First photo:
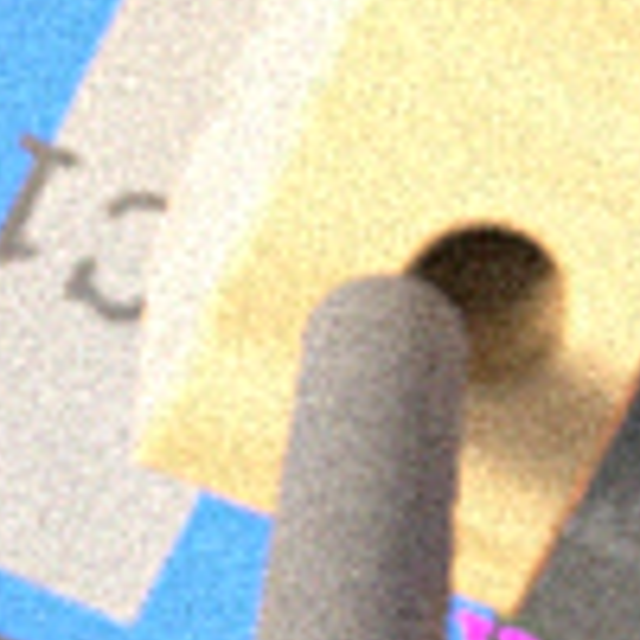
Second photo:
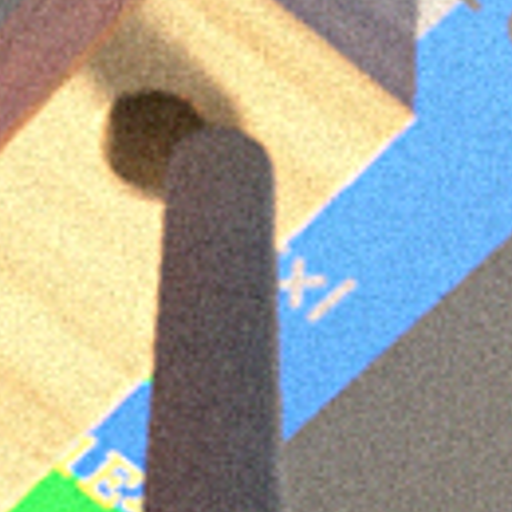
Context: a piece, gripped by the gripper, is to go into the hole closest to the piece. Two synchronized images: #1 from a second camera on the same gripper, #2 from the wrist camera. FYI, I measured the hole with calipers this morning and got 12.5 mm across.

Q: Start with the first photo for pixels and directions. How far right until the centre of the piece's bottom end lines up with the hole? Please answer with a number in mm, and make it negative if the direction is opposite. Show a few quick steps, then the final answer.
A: Tip at (384, 349), hole at (488, 311)
Gap along the axis ≈ 4.5 mm
Pushed straight in, it lands at (382, 328)
Its miss has a component of 106.9 px left
Scale that way ≈ 13.85 px/mm
Offset = 106.9 / 13.85 = 7.7 mm
So: 7.7
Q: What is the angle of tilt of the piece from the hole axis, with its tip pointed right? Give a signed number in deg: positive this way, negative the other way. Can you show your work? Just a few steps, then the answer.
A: Tip at (384, 349)
30 mm back along its center line: (363, 536)
If it were straight, that would be at (398, 511)
The difference has a component of 37.8 px left
At about 15.77 px/mm, that's 37.8 / 15.77 = 2.4 mm
Its tail end leans asin(2.4 / 30) = 5° that way, so its tip points right
So: 5
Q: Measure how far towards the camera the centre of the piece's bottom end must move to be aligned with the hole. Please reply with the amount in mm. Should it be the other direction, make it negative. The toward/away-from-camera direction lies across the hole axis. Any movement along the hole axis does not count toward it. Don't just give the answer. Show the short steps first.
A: The first photo: tip at (384, 349), hole at (488, 311)
The second photo: tip at (220, 176), hole at (154, 145)
Let g be the gap along the axis, d the offset away from the first photo's camera, and s the offset to the right in the first photo
s ≈ -7.7 mm
In the first photo it looks 1.5 mm out along the axis: 0.33 g + 0.94 d + 0.04 s = 1.5
In the second photo it looks 1.4 mm out along the axis: 0.51 g - 0.86 d + 0.07 s = 1.4
Solving: g = 4.4 mm, d = 0.4 mm
So: 0.4
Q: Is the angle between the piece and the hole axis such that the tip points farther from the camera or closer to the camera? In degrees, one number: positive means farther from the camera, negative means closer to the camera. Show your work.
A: Tip at (384, 349)
30 mm back along its center line: (363, 536)
If it were straight, that would be at (398, 511)
The difference has a component of 21.8 px farther from the camera
At about 14.55 px/mm, that's 21.8 / 14.55 = 1.5 mm
Its tail end leans asin(1.5 / 30) = 3° that way, so its tip points closer to the camera
So: -3
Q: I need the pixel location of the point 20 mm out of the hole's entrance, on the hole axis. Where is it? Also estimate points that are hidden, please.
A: (504, 409)
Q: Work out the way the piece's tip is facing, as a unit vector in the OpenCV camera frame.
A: [-0.03, -0.48, 0.87]
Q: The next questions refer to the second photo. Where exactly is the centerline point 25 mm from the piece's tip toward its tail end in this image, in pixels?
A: (217, 304)
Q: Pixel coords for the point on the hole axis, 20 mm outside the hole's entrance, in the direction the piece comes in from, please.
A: (128, 246)
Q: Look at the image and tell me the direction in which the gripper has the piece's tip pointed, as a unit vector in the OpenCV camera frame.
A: [0.01, -0.30, 0.95]
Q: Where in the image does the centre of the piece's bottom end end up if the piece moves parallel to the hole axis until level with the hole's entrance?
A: (224, 155)
